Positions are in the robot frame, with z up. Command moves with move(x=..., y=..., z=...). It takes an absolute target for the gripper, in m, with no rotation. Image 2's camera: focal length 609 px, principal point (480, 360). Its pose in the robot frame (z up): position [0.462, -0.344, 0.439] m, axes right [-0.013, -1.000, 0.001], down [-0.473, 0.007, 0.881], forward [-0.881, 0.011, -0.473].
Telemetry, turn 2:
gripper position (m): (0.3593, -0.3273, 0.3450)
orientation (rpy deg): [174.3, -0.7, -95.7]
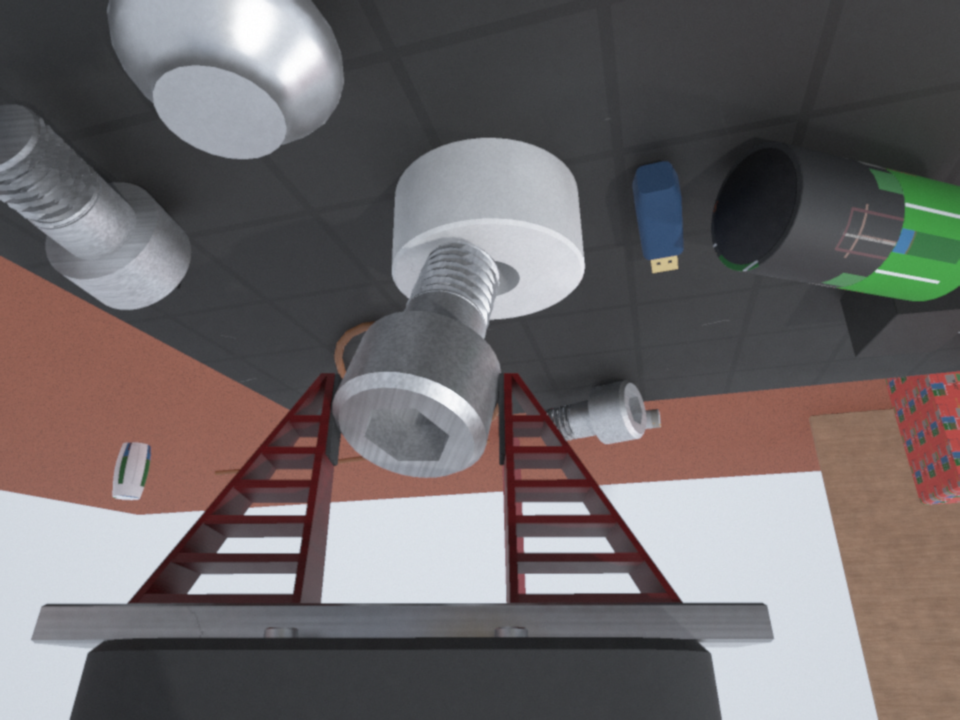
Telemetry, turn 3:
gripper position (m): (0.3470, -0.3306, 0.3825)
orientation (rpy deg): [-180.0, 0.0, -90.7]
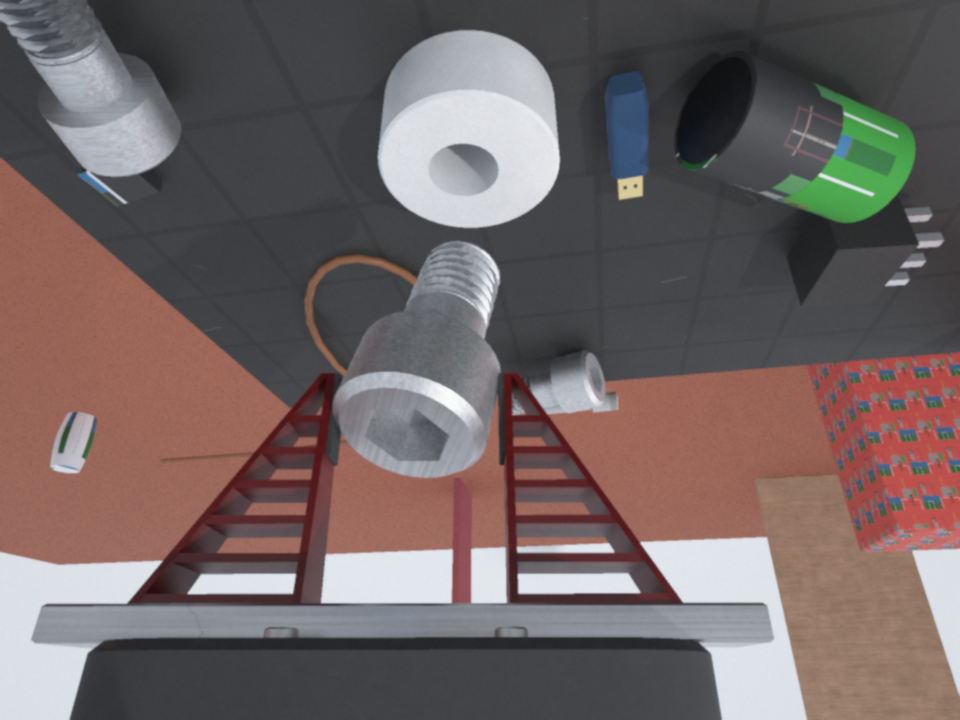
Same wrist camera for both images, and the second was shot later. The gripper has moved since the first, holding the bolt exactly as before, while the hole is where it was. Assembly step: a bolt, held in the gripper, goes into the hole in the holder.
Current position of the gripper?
(0.3470, -0.3306, 0.3825)
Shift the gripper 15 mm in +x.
move(x=0.3620, y=-0.3306, z=0.3825)
